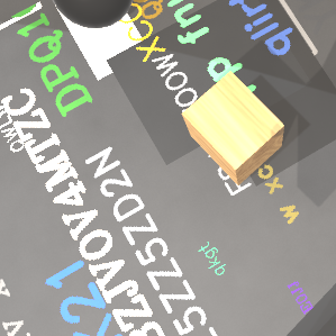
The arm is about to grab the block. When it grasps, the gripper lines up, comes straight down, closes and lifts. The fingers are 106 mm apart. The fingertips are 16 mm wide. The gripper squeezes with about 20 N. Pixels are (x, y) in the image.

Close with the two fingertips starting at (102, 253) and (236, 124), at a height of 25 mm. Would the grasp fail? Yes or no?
Yes
